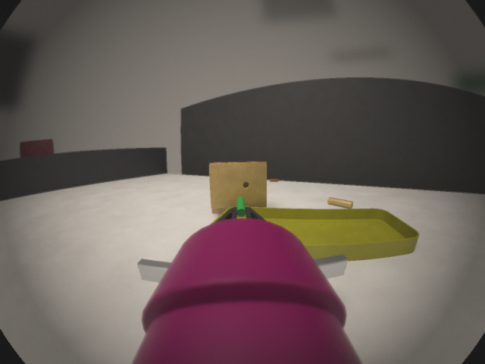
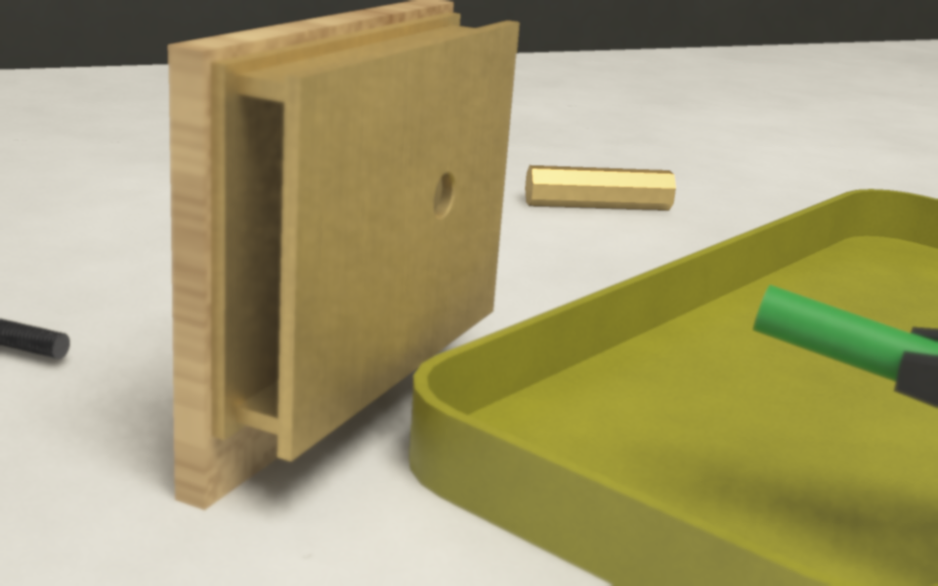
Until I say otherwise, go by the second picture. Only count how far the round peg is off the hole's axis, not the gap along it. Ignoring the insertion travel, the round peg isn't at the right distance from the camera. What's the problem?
It's too close to the camera.
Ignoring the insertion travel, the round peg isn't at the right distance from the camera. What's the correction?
Move it farther from the camera.
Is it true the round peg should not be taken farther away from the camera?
No
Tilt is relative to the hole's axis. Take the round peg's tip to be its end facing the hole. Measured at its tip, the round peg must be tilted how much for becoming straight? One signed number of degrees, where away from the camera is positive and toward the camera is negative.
+4°
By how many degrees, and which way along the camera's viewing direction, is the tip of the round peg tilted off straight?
4° toward the camera
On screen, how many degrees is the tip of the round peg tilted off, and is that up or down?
7°, up
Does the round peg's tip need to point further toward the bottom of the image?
Yes
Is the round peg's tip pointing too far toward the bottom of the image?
No
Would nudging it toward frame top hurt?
No
